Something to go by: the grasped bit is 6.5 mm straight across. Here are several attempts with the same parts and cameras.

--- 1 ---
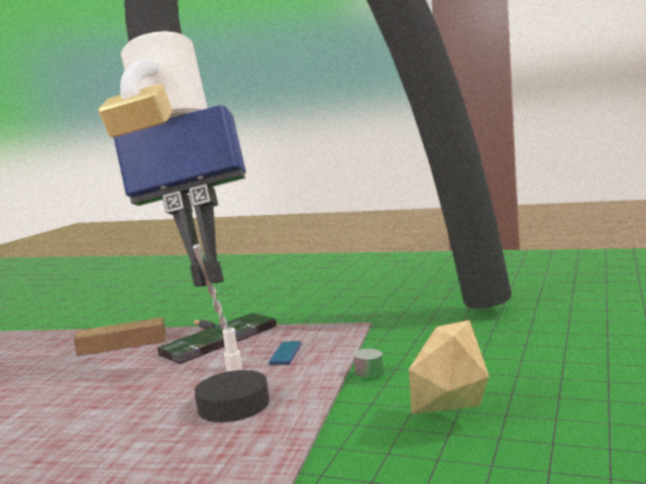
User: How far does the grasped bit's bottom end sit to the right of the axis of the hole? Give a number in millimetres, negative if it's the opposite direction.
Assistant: -2.8
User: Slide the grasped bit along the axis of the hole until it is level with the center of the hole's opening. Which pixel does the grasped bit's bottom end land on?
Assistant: (225, 328)
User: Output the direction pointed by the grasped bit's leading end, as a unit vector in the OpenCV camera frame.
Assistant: [0.25, 0.91, 0.33]

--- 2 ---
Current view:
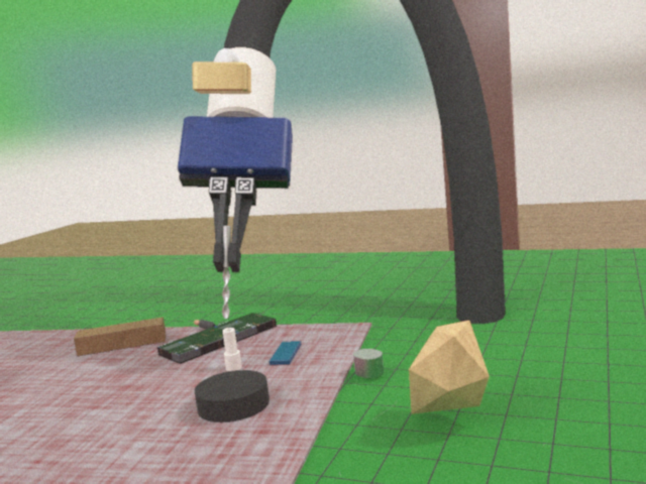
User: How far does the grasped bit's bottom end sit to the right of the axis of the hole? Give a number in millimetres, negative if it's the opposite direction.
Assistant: -0.9
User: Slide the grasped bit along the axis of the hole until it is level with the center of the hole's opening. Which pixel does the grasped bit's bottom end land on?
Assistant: (227, 328)
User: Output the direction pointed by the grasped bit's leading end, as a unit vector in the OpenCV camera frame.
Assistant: [-0.02, 1.00, 0.03]

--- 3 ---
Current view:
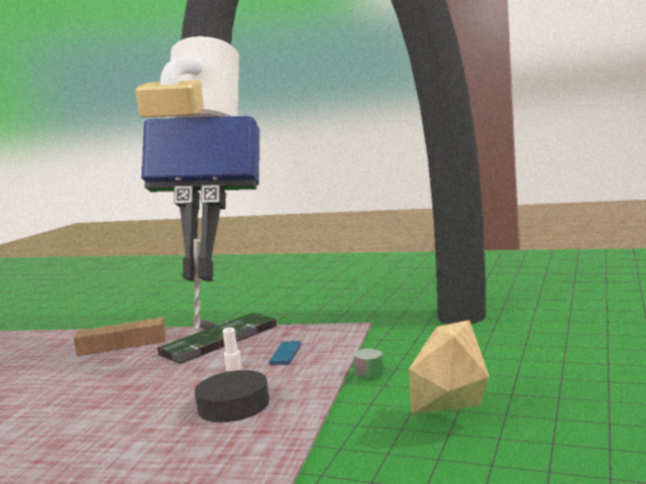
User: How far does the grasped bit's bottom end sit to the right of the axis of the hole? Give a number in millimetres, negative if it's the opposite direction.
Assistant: -27.8
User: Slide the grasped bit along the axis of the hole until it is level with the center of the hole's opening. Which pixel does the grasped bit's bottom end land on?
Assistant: (196, 328)
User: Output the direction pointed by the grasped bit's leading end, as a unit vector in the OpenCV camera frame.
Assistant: [-0.05, 0.98, 0.21]

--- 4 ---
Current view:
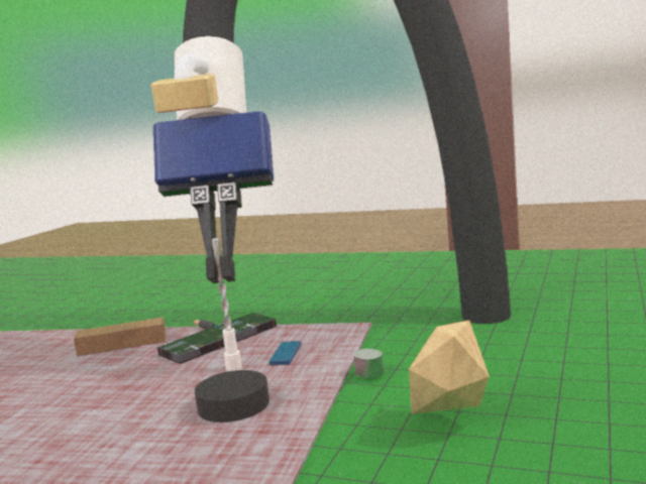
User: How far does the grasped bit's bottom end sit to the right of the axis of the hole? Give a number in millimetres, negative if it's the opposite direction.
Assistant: 0.0
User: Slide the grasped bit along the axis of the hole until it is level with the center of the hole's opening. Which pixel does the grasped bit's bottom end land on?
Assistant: (228, 329)
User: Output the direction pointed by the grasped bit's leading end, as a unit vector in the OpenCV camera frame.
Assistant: [0.11, 0.97, 0.20]

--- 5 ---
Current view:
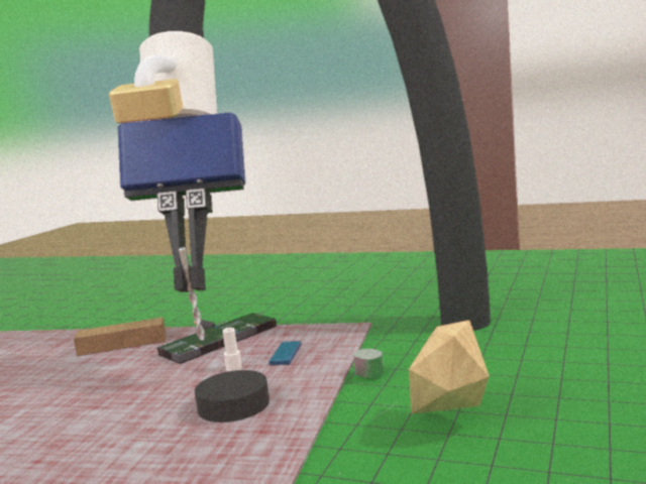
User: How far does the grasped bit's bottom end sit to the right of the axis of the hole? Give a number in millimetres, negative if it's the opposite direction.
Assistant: -24.3
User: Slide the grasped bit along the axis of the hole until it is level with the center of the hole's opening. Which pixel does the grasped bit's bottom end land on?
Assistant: (201, 339)
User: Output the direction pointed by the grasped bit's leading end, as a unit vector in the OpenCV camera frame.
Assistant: [0.15, 0.96, 0.25]

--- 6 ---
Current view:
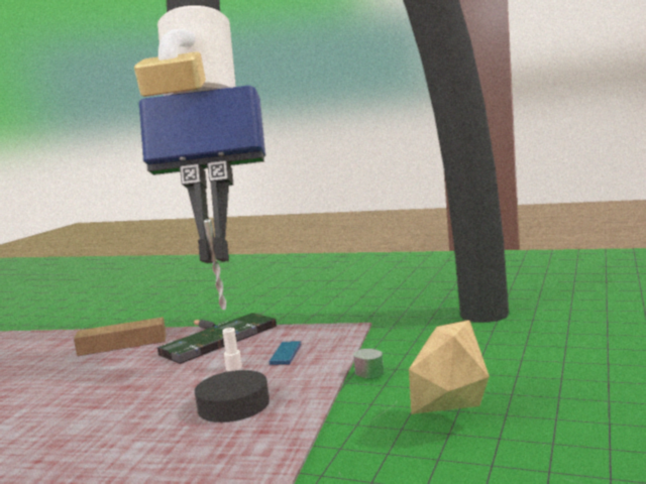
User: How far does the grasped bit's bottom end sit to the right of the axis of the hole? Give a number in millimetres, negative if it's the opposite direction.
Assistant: -1.7
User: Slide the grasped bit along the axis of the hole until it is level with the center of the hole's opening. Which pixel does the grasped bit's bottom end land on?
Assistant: (226, 329)
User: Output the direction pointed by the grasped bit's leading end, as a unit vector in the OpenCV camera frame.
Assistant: [0.12, 0.95, 0.30]

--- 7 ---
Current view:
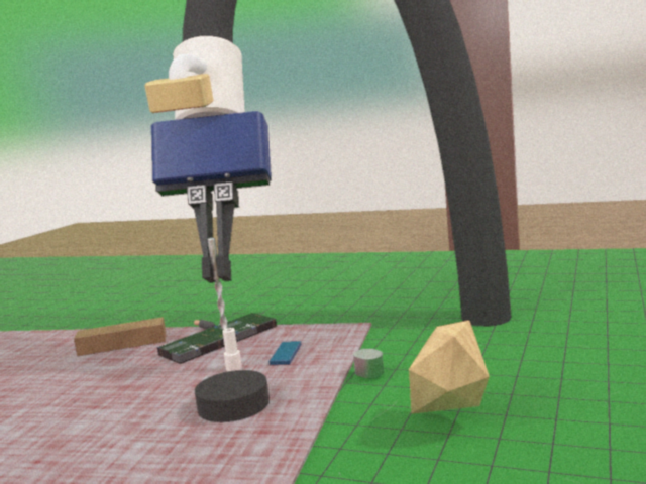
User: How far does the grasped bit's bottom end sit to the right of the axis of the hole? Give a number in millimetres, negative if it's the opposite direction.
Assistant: -3.4
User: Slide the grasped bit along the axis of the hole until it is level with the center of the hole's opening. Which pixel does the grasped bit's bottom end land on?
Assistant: (224, 329)
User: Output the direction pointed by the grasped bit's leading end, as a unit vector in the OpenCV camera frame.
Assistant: [0.11, 0.97, 0.20]
